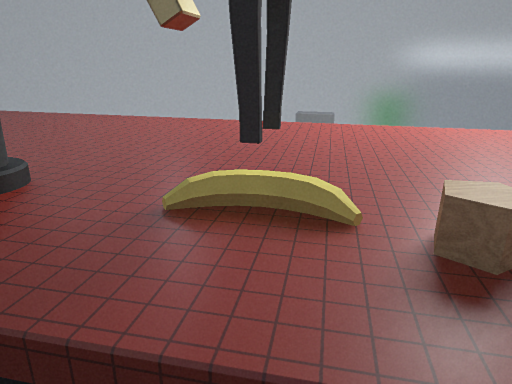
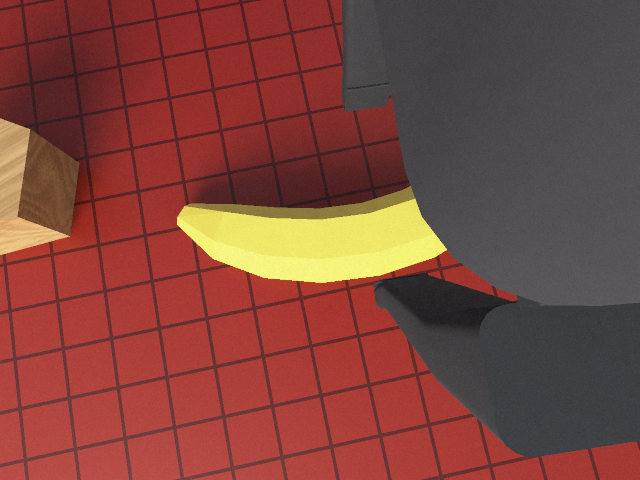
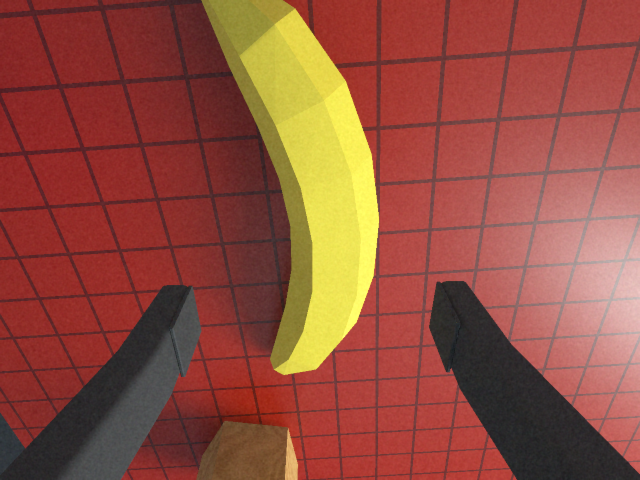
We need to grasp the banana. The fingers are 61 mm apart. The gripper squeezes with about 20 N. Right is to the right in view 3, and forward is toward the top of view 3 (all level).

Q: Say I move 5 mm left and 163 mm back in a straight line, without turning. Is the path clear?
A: Yes
